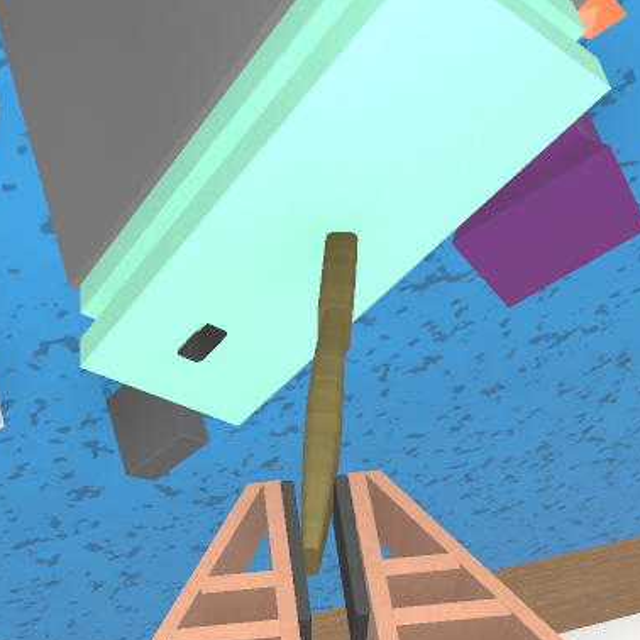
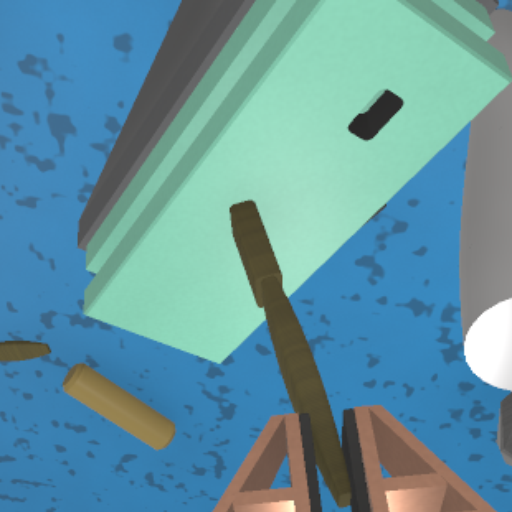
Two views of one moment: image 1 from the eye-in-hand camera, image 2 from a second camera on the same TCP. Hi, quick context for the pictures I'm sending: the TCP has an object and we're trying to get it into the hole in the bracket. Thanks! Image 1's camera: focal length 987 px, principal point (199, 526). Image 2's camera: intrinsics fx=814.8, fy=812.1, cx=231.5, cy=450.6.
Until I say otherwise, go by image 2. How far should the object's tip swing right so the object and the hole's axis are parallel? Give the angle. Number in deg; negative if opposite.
11
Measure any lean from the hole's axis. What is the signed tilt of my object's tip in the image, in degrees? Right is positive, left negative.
-11°
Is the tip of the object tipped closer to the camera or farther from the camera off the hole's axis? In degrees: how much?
closer, 7°
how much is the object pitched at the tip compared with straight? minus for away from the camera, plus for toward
+7°
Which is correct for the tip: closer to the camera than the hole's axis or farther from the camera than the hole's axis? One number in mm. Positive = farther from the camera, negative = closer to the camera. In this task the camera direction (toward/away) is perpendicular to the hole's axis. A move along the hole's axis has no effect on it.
12.2
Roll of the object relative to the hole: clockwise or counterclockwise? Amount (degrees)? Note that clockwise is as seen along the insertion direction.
counterclockwise, 40°
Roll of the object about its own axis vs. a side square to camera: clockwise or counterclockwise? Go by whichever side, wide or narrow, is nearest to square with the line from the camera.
clockwise
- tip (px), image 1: (341, 254)
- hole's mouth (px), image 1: (201, 343)
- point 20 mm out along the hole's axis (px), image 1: (211, 462)
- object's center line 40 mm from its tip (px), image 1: (315, 508)
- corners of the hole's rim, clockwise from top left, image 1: (204, 321), (230, 332), (199, 363), (174, 353)
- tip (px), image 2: (243, 217)
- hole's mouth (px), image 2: (375, 115)
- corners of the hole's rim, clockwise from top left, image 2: (383, 86), (407, 101), (368, 143), (344, 129)
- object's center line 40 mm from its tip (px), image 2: (328, 453)
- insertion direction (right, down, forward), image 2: [-0.06, -0.85, 0.52]
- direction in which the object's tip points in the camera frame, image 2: [-0.26, -0.87, 0.43]
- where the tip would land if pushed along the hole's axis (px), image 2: (242, 214)
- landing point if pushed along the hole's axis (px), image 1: (340, 250)
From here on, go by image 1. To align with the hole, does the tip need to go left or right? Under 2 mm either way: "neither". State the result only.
left
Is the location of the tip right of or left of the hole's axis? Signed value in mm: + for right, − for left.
19.4
